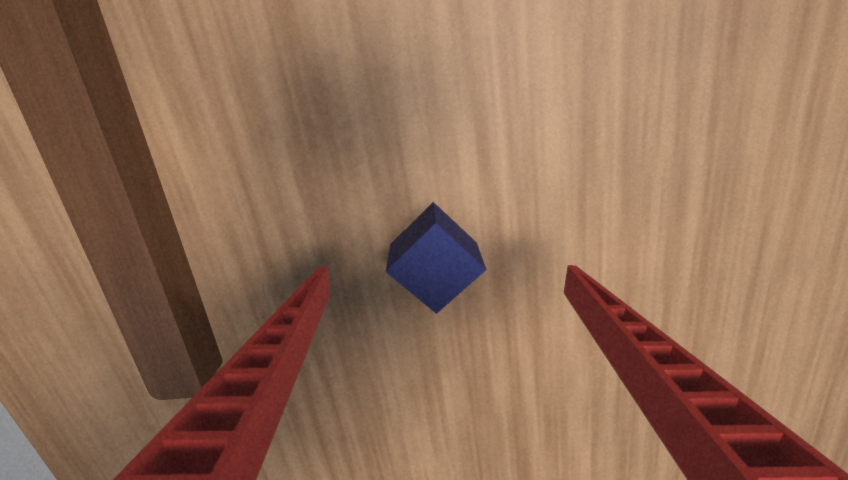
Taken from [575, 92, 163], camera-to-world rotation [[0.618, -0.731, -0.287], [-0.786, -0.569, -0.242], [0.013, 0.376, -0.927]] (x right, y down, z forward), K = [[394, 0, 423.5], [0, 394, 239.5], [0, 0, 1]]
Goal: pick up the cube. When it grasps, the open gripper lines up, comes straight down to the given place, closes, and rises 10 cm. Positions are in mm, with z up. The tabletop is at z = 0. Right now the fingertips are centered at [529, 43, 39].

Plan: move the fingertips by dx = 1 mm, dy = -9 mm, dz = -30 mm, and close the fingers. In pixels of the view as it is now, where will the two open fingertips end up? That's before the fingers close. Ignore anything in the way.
[362, 258] and [557, 257]

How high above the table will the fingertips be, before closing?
8 mm

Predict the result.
It's held firmly, and lifts cleanly.
